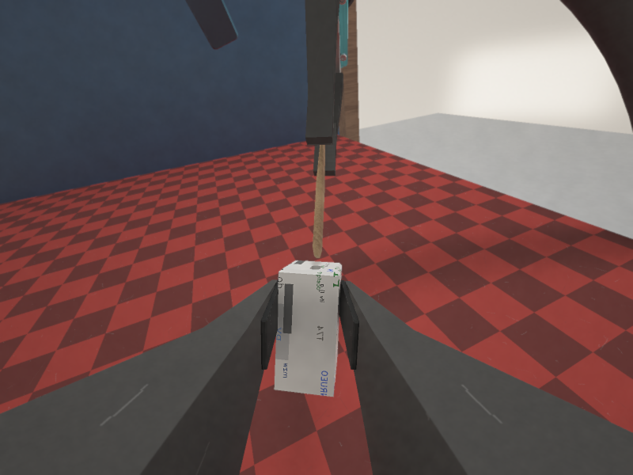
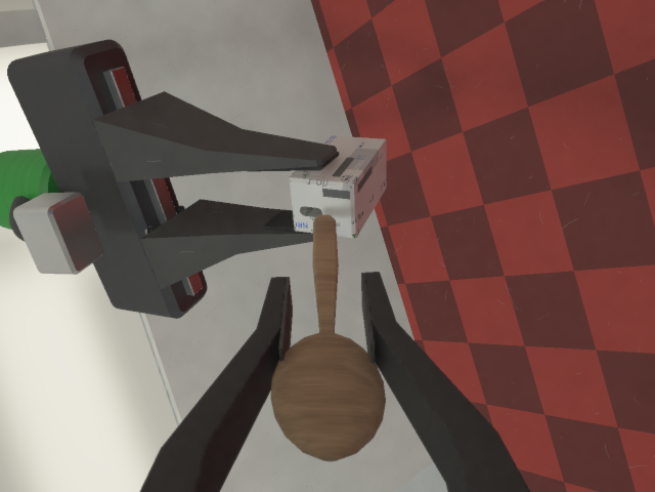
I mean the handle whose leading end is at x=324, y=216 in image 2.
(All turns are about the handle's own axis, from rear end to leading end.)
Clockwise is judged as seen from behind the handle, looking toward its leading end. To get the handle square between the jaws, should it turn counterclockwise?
Yes

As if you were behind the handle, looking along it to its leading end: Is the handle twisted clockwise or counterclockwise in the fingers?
Clockwise
